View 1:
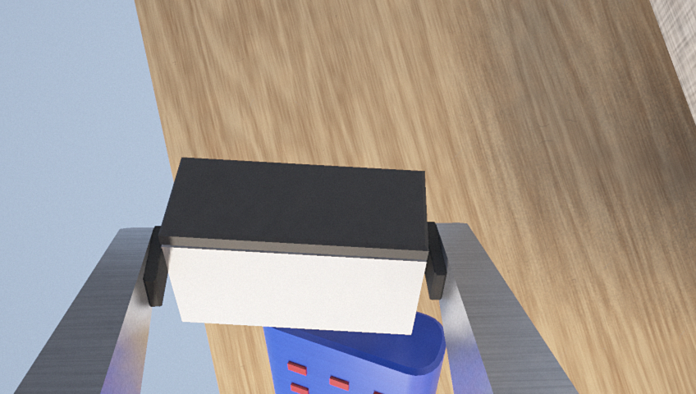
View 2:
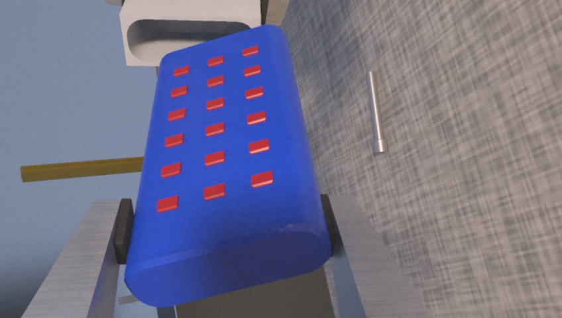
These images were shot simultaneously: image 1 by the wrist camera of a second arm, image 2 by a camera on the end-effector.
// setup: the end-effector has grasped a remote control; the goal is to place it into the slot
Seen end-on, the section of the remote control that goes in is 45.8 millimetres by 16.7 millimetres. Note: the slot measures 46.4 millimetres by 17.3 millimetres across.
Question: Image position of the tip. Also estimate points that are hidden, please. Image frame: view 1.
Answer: [352, 319]
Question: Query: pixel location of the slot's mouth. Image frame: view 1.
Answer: [300, 288]
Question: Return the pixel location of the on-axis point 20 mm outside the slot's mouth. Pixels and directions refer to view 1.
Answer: [302, 333]
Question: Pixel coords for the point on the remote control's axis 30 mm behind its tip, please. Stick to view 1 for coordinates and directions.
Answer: [351, 377]
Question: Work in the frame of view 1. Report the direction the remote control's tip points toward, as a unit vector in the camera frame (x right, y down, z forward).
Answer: [0.00, -0.66, -0.75]
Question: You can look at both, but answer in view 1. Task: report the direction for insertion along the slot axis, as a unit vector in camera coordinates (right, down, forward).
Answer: [0.04, -0.66, -0.75]
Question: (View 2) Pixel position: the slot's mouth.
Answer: [192, 42]
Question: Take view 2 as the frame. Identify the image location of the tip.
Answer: [224, 57]
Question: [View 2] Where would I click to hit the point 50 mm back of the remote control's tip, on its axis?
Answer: [225, 146]
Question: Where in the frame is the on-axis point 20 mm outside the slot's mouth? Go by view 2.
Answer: [187, 70]
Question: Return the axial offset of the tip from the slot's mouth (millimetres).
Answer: 11.4 mm
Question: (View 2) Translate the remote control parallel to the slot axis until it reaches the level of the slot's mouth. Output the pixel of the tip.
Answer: [225, 42]
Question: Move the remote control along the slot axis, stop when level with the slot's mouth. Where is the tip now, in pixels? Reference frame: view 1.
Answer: [354, 292]
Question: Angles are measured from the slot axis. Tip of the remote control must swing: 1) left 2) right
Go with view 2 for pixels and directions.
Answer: 2
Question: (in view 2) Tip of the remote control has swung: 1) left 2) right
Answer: 1
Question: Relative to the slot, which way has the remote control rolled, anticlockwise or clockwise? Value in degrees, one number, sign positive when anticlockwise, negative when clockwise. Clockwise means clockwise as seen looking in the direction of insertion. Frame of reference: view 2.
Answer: +18
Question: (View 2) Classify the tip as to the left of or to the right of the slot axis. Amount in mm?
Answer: Right, 11.9 mm
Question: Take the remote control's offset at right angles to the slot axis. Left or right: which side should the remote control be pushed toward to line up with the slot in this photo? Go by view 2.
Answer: left
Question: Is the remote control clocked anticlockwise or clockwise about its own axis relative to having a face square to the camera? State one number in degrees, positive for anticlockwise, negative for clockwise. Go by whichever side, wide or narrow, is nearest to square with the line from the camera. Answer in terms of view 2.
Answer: +18
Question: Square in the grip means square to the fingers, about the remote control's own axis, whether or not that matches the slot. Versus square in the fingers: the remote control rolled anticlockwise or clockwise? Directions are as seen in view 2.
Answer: Anticlockwise
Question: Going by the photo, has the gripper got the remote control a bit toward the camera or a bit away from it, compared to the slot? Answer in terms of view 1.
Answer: A bit toward the camera, 0.8 mm.
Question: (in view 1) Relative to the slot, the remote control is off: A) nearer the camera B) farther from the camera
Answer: A
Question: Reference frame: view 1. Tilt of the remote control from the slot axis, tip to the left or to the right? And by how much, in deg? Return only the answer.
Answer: Left, 2°
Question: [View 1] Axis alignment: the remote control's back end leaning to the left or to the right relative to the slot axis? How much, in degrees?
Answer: Right, 2°
